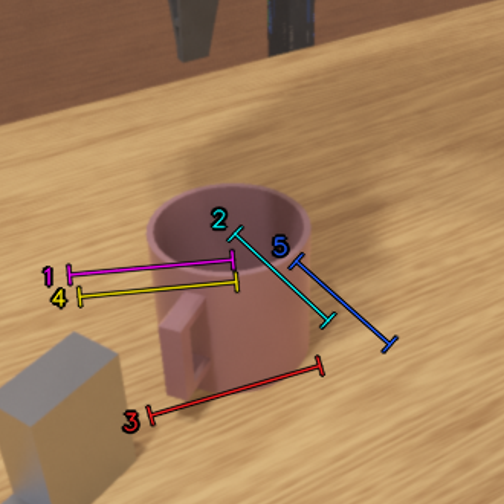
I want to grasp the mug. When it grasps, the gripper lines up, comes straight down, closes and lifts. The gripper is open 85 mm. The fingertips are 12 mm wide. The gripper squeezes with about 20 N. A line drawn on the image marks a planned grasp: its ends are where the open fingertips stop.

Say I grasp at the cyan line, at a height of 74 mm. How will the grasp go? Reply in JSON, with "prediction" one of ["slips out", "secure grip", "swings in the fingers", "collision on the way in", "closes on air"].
{"prediction": "secure grip"}
